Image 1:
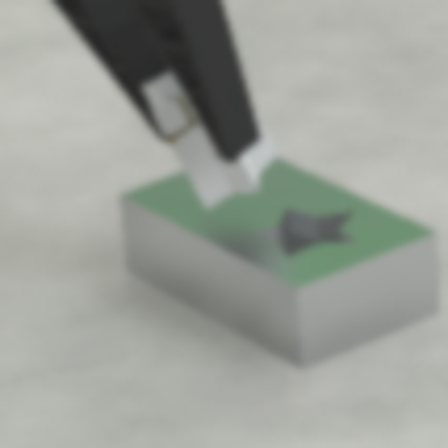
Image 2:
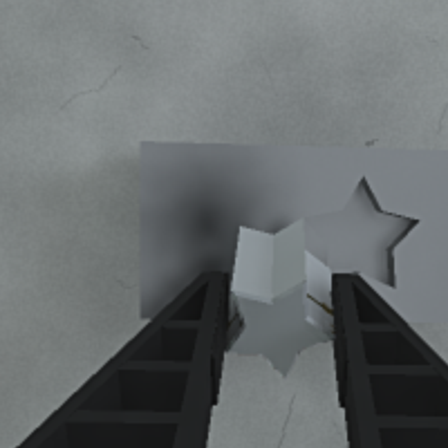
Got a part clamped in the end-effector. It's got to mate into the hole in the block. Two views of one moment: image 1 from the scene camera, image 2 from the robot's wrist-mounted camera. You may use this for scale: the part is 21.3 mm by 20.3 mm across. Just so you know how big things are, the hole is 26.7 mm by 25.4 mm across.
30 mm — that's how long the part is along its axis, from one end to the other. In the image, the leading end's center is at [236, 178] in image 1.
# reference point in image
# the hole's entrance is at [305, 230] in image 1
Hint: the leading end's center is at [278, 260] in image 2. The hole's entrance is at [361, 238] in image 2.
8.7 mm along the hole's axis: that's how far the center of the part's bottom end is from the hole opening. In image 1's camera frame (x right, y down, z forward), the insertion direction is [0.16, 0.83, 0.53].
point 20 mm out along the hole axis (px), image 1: [301, 151]
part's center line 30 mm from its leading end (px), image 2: [276, 330]
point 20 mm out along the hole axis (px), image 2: [381, 240]
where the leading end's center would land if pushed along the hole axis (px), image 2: [274, 258]
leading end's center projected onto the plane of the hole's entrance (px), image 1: [239, 212]
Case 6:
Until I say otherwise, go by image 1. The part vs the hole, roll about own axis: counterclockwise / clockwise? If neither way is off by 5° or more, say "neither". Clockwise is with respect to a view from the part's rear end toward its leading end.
clockwise
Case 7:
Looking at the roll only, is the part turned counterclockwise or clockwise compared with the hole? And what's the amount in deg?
clockwise, 25°
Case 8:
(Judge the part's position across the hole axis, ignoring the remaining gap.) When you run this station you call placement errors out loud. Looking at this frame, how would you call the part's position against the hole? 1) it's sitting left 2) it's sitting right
1
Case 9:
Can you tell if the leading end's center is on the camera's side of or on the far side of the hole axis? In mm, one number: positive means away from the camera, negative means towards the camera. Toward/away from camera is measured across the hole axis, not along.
+13.4
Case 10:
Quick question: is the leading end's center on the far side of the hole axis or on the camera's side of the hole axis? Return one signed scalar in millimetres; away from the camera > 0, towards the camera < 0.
+13.4
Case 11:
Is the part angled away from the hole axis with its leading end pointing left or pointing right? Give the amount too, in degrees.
right, 21°
